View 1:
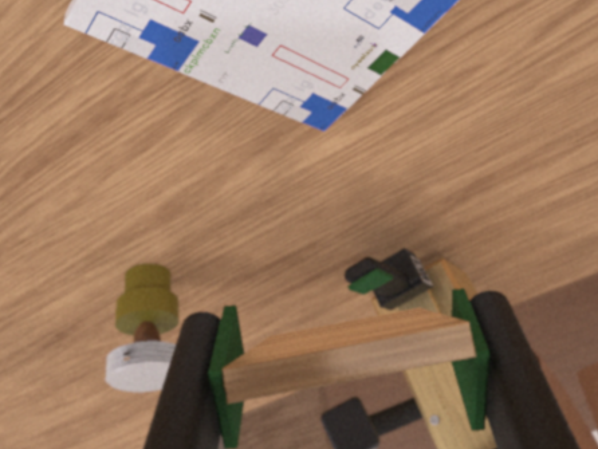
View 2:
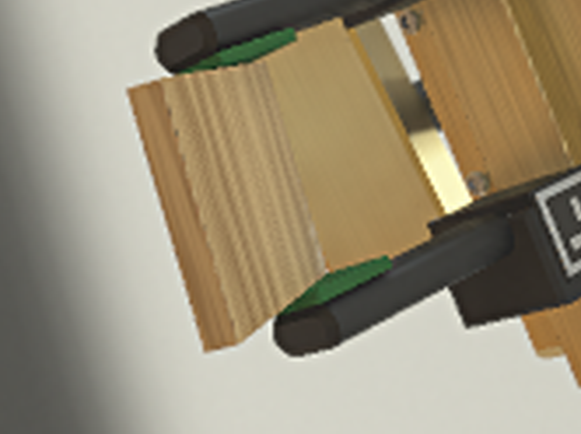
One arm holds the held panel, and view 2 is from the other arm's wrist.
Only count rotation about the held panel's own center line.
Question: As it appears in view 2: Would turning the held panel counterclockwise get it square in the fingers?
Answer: Yes
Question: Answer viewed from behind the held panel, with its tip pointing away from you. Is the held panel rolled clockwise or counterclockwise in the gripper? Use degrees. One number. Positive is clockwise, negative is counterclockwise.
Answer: -6
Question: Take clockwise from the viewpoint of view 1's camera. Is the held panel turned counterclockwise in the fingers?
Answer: Yes
